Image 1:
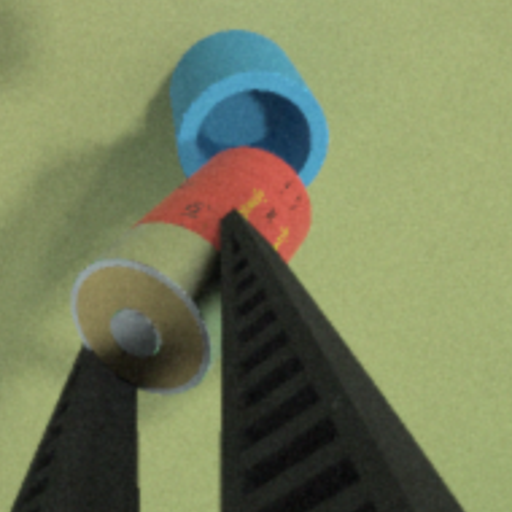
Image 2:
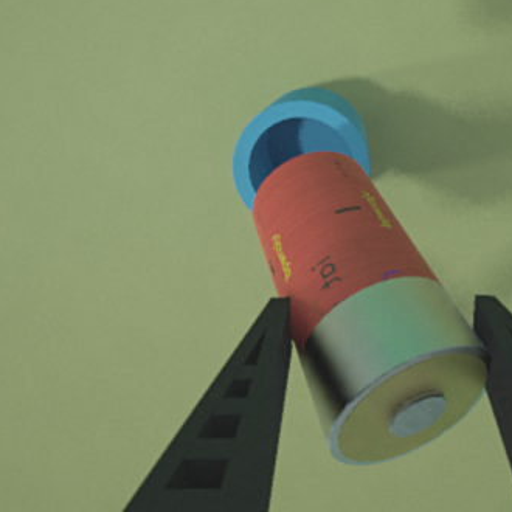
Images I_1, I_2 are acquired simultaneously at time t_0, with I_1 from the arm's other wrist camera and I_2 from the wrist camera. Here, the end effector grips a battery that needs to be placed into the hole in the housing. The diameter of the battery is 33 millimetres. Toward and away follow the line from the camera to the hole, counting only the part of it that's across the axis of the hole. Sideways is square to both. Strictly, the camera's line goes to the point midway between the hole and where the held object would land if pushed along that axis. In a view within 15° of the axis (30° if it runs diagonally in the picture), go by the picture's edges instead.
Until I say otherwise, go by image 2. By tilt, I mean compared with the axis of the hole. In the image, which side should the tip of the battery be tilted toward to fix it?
Right
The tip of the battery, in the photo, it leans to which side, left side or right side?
left
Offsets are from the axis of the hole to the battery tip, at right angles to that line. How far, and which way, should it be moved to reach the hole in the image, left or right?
5.9 mm left
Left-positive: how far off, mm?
-5.9 mm
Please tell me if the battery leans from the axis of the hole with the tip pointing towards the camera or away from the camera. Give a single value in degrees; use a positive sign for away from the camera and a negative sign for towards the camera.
-15
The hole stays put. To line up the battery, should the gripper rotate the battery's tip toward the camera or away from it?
Rotate the tip 15° away from the camera.
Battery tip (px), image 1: (253, 204)
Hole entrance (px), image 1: (254, 144)
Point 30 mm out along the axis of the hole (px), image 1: (270, 189)
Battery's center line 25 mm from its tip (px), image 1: (213, 248)
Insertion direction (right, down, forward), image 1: [-0.03, -0.58, 0.81]
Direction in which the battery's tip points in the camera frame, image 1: [0.48, -0.51, 0.71]
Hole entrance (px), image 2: (301, 169)
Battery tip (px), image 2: (312, 201)
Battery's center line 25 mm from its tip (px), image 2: (344, 266)
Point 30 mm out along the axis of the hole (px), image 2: (291, 196)
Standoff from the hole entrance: 31.8 mm
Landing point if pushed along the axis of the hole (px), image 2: (318, 171)
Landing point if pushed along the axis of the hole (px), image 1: (238, 155)
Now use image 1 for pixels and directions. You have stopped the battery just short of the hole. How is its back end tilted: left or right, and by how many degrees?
Left, 29°
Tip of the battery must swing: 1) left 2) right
1
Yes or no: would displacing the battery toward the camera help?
Yes
